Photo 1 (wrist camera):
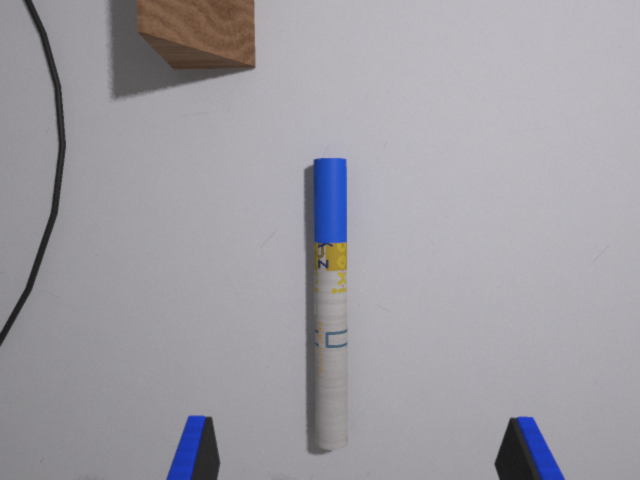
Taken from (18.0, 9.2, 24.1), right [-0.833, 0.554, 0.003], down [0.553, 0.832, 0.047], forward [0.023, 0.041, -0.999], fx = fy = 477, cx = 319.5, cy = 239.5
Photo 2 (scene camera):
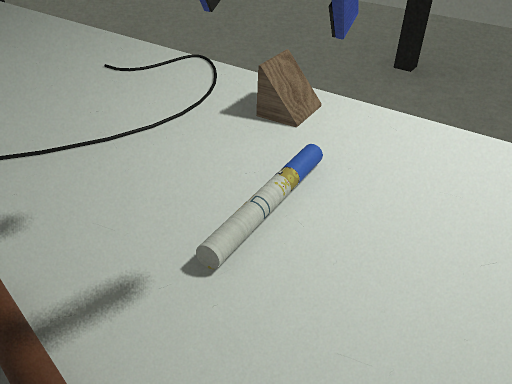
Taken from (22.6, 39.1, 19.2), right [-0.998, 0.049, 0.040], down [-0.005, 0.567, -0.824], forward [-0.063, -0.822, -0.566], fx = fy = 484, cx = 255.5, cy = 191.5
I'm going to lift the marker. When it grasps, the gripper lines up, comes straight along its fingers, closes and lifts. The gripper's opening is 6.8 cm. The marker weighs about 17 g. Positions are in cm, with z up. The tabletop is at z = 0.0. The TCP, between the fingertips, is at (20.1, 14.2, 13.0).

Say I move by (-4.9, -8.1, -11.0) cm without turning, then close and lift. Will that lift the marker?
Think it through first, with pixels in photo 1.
Open fingertips: (257, 127) and (405, 127)
Their height above the table: 1.9 cm
Way in: clear.
Between the pads: nothing. They close 0.4 cm to the side of it.
Answer: No
